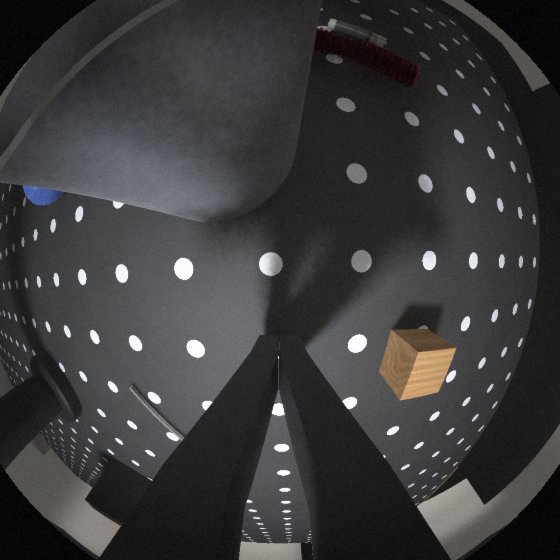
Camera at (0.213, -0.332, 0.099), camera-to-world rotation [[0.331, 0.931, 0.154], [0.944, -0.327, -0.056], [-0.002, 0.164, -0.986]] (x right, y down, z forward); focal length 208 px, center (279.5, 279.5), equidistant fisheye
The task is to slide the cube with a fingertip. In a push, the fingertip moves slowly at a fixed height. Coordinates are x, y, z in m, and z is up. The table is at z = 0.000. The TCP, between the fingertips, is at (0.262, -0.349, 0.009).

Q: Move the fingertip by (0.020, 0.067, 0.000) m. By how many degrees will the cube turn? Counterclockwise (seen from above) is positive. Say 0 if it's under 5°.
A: -19

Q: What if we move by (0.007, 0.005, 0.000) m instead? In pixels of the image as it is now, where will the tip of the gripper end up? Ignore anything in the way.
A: (292, 361)

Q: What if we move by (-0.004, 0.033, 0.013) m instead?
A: (349, 336)

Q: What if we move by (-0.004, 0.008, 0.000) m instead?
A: (291, 342)

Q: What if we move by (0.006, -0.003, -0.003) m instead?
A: (276, 360)
